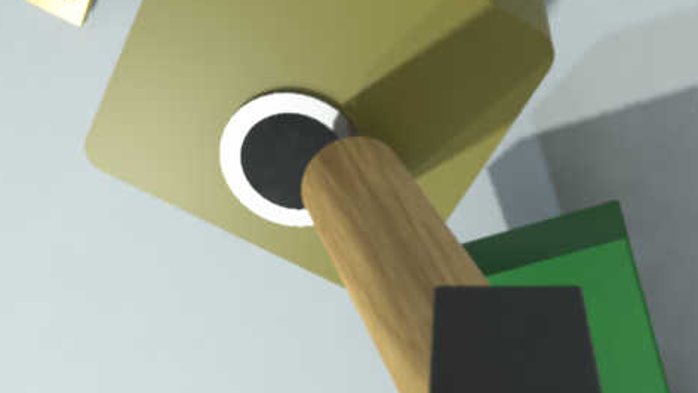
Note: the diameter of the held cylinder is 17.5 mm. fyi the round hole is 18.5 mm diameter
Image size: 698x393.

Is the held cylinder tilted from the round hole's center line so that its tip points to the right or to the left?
left
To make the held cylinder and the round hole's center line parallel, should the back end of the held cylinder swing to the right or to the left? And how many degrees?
left, 20 degrees
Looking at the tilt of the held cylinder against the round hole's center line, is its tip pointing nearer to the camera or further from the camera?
further
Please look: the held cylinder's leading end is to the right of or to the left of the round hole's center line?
right
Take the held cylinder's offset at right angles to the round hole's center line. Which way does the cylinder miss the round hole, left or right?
right
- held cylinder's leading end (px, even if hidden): (350, 180)
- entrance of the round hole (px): (293, 162)
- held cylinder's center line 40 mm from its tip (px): (427, 307)
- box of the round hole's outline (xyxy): [239, 112, 348, 210]
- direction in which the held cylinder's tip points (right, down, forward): [-0.35, -0.55, 0.76]
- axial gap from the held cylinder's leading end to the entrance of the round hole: 4.0 mm
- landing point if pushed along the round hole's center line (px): (352, 169)
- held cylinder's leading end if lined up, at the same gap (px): (290, 173)
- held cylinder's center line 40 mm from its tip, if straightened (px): (322, 319)
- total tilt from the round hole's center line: 21 degrees
